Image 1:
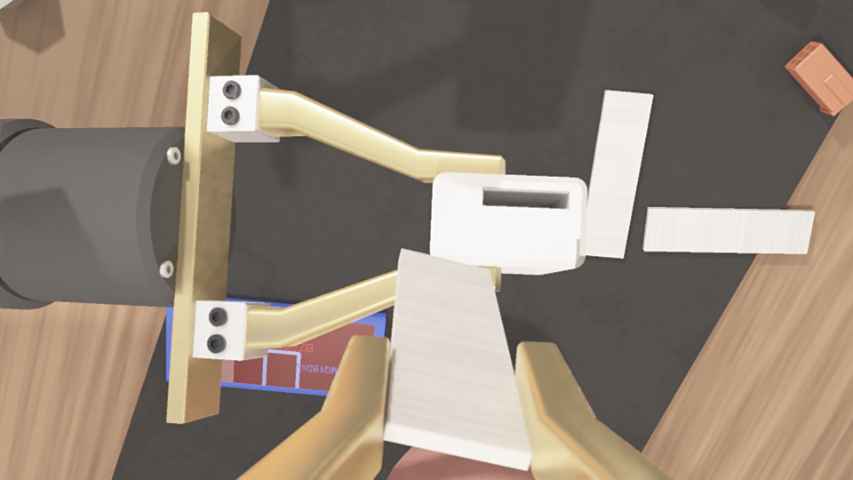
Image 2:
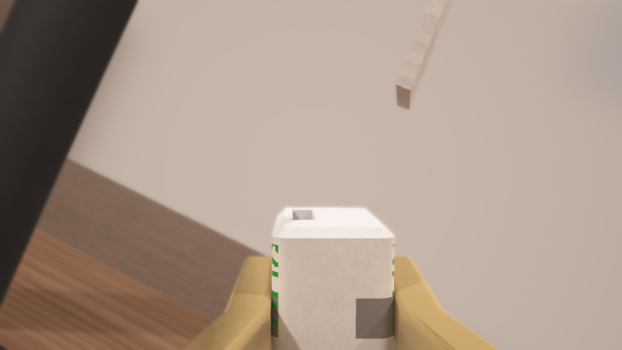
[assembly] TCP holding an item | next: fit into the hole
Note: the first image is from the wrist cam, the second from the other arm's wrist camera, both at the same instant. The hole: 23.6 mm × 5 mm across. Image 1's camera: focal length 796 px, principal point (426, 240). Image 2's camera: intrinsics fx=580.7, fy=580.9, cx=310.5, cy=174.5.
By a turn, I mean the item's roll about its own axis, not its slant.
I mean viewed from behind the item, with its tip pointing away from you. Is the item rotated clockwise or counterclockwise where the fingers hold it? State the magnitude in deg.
clockwise, 11°
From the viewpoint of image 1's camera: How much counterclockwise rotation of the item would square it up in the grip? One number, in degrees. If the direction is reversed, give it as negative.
11
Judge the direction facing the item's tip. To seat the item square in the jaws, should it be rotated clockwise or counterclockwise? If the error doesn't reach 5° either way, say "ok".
clockwise
